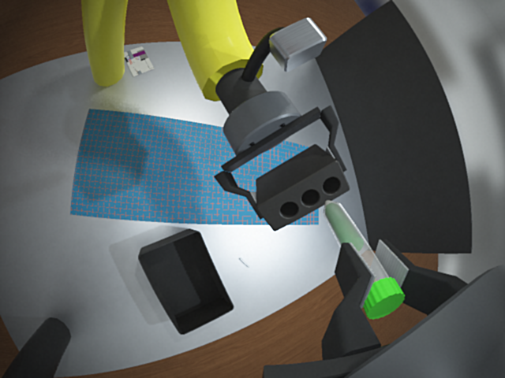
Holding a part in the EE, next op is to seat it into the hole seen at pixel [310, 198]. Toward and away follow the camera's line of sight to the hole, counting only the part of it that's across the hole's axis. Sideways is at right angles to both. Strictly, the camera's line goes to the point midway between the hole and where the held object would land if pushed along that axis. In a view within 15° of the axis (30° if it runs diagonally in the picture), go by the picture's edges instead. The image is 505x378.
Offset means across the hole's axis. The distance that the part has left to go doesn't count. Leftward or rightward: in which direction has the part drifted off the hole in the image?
Rightward
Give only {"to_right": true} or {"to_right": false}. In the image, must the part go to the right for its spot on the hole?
{"to_right": false}
